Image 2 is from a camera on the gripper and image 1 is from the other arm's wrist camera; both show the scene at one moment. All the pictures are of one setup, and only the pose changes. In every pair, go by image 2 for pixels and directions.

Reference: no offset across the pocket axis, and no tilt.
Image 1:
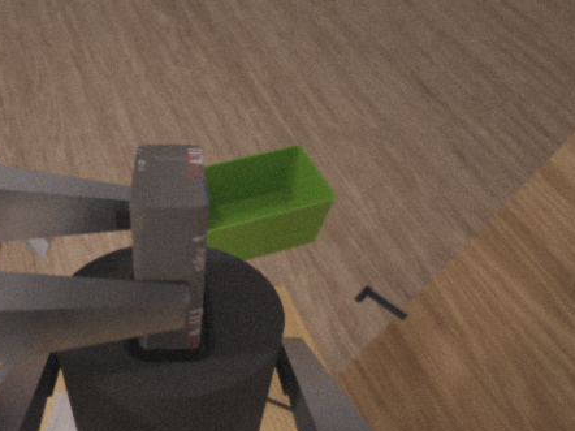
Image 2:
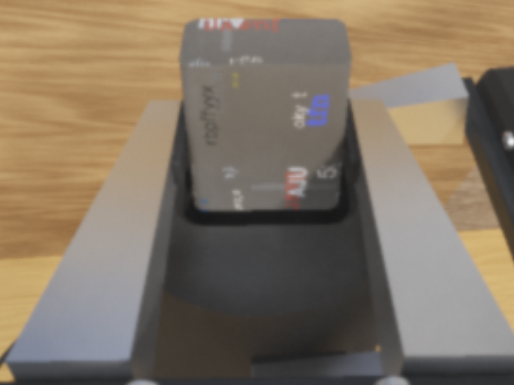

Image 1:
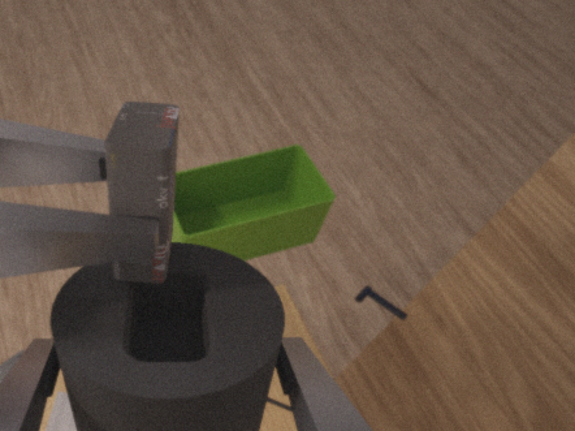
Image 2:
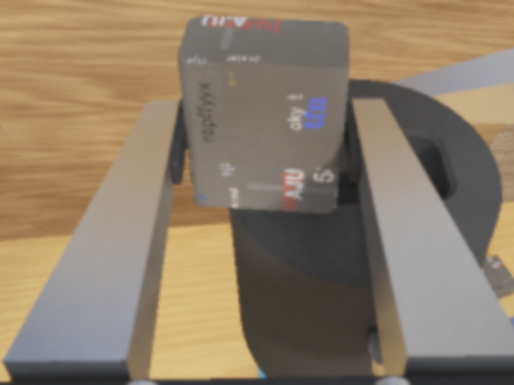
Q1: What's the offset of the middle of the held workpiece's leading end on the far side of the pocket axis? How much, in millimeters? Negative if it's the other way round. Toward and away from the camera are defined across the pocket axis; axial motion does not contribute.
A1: -11.1
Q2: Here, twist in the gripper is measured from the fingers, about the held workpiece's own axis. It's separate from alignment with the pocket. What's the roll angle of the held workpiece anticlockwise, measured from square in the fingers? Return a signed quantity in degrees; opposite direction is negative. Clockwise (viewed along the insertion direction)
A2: -5
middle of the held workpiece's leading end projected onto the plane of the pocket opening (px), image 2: (266, 191)
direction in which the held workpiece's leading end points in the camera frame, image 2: [-0.01, 0.80, 0.60]

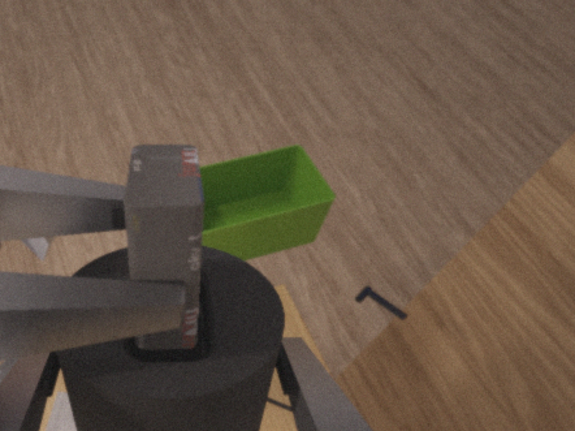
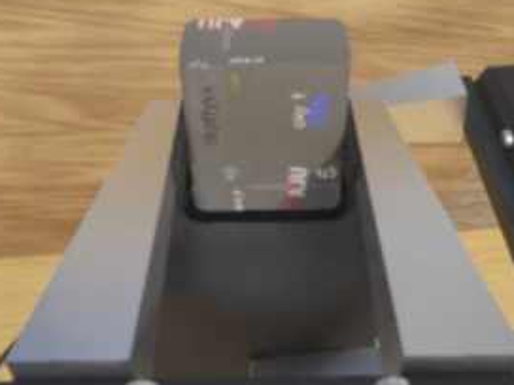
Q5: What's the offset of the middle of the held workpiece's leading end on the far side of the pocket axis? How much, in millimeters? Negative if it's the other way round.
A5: -1.0
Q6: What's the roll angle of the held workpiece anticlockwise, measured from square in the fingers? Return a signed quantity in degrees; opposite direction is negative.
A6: 0
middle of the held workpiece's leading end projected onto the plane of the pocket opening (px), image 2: (266, 183)
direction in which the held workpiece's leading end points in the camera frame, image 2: [0.00, 0.79, 0.61]

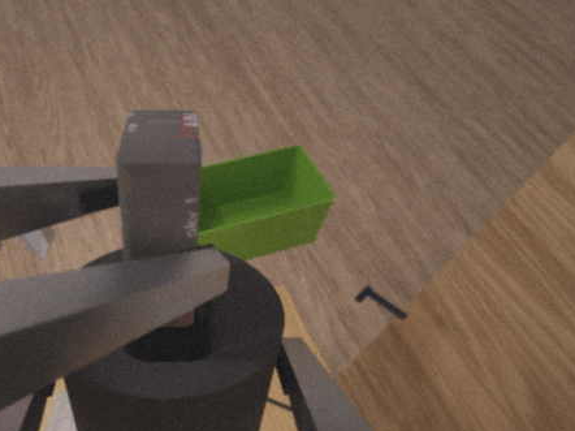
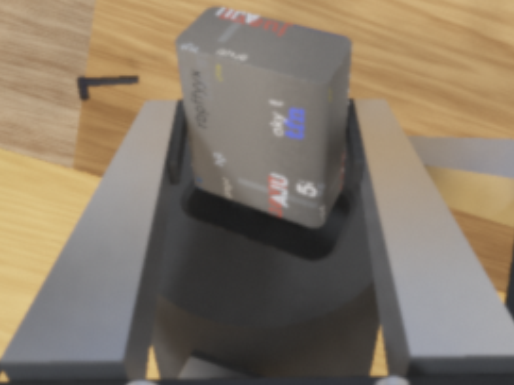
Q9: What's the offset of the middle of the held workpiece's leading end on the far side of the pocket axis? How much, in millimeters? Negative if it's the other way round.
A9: -2.1
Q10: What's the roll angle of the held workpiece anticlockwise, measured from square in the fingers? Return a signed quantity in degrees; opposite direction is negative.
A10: -26
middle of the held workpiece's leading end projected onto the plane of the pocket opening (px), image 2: (268, 206)
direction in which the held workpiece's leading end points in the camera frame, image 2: [0.02, 0.79, 0.61]

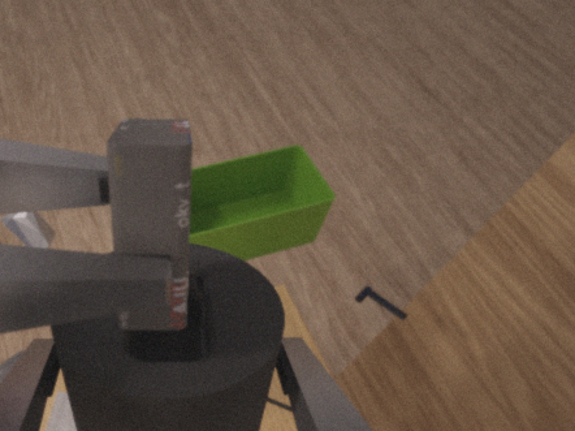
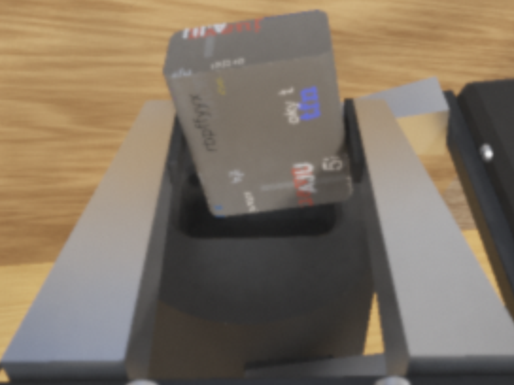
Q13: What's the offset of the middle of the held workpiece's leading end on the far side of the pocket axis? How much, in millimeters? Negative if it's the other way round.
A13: -4.0
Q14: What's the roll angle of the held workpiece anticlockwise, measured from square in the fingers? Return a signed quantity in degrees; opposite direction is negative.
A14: 0
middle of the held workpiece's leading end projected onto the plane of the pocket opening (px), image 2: (280, 208)
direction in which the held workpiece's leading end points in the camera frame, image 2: [0.17, 0.79, 0.59]
